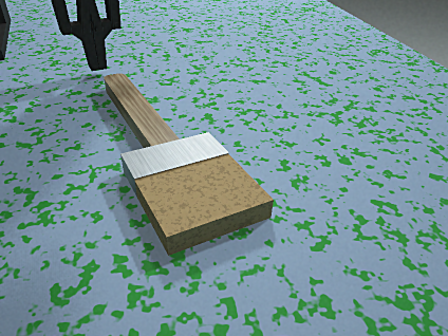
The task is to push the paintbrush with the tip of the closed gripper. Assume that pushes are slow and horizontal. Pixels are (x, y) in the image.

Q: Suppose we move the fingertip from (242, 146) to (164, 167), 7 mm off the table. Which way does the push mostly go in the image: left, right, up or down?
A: left

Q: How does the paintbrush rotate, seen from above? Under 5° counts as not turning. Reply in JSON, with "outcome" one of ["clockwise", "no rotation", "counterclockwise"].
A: {"outcome": "clockwise"}
